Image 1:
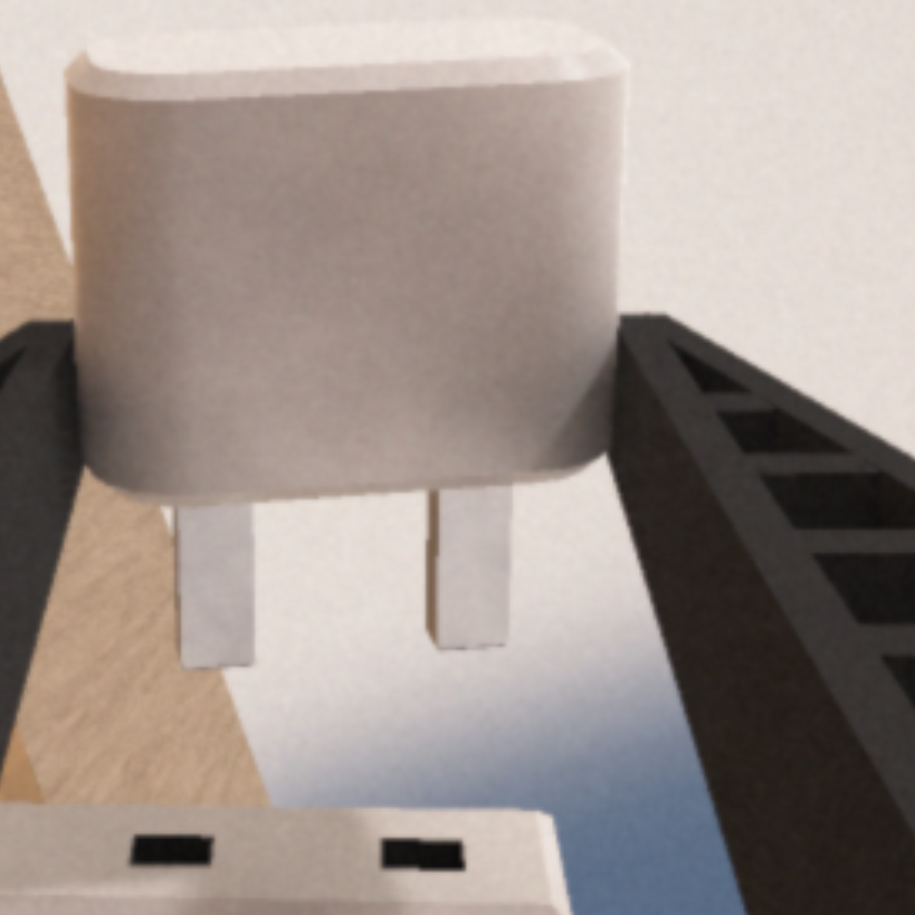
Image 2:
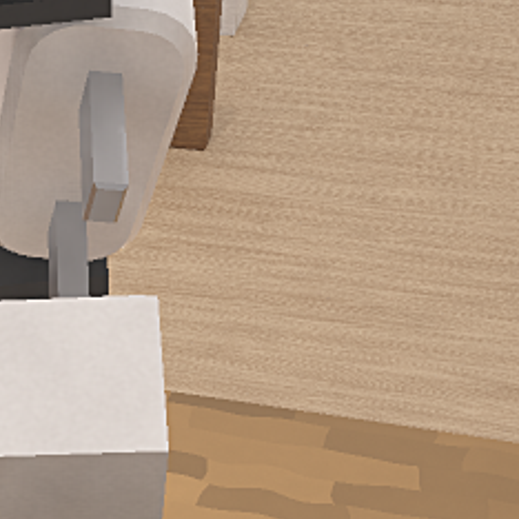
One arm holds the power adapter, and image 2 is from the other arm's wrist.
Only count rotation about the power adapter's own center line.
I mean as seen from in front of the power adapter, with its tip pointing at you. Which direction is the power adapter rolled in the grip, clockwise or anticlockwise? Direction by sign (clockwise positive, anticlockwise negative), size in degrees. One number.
12
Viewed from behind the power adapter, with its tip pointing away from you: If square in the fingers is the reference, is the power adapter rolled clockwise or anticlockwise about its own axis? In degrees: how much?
anticlockwise, 12°
